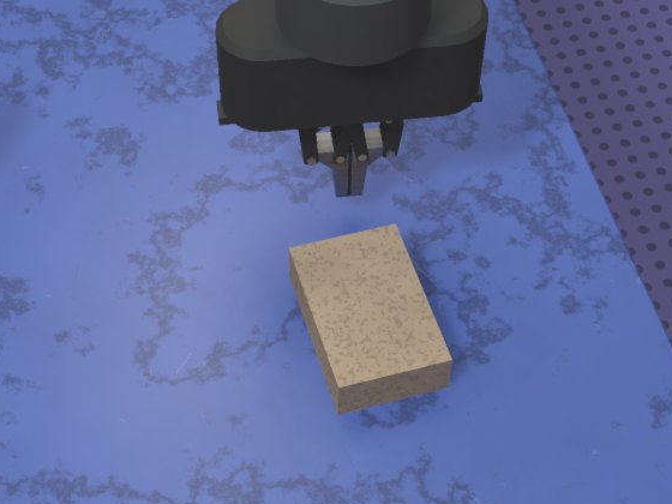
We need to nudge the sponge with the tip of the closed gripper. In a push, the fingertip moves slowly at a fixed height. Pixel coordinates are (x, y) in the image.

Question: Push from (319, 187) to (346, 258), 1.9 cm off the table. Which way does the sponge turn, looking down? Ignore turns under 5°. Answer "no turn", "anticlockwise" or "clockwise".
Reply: no turn

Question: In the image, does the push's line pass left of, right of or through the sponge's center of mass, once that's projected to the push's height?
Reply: Through it

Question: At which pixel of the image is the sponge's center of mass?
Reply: (367, 316)
